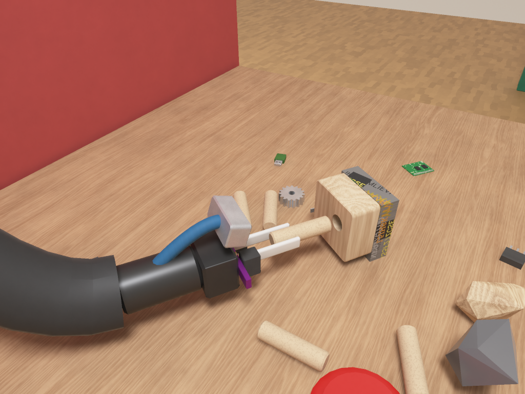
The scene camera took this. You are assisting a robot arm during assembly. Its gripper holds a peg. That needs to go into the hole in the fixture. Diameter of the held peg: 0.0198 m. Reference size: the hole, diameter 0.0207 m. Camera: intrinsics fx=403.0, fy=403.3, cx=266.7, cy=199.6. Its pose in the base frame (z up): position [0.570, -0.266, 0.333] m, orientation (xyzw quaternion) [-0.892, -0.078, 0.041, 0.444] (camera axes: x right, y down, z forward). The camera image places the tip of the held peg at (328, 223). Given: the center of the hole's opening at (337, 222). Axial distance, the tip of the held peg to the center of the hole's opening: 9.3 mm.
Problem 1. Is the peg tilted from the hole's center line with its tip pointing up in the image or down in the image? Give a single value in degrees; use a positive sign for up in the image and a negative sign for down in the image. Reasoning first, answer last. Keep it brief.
Tip at (328, 223)
50 mm back along its center line: (289, 235)
If it were straight, that would be at (290, 235)
The difference has a component of 0.7 px up in the image
At about 0.88 px/mm, that's 0.7 / 0.88 = 0.8 mm
Its back end leans asin(0.8 / 50) = 1° that way, so its tip points down in the image
=> -1
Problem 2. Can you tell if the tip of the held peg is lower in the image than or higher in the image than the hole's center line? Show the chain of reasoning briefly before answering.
Tip at (328, 223), hole at (337, 222)
Gap along the axis ≈ 9.3 mm
Pushed straight in, it lands at (335, 221)
Its miss has a component of 2.1 px up in the image
Scale that way ≈ 0.85 px/mm
Offset = 2.1 / 0.85 = 2.5 mm
=> Higher
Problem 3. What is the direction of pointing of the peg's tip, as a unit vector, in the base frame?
[0.85, 0.53, 0.03]
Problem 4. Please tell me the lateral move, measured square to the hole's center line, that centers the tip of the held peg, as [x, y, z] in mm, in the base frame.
[2.4, -3.4, 0.8]
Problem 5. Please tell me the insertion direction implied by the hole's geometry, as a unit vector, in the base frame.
[0.82, 0.58, 0.00]
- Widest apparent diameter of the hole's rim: 18 px
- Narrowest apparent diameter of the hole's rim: 8 px
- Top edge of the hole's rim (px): (334, 214)
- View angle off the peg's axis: 67°
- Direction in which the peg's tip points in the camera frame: [0.93, -0.25, 0.28]
